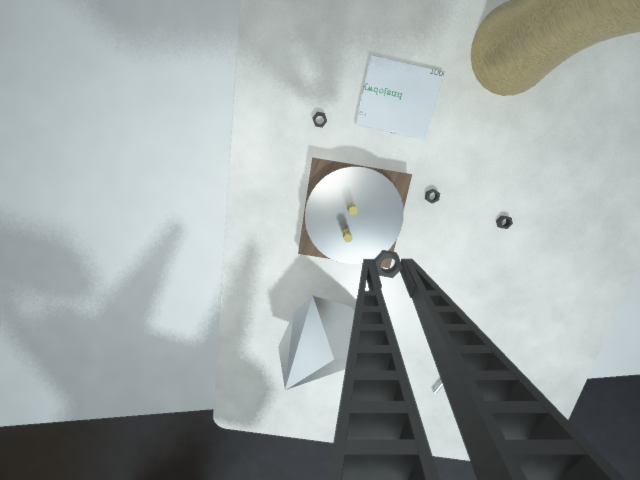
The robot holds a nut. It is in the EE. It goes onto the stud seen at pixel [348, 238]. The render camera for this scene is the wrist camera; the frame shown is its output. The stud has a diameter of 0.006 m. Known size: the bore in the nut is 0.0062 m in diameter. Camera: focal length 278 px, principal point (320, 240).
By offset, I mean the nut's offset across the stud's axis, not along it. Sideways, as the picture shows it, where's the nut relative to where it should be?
Too far right
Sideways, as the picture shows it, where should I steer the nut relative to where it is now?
Further left
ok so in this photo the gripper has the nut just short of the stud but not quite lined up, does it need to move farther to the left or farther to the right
farther to the left
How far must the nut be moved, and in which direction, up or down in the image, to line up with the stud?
9 mm down
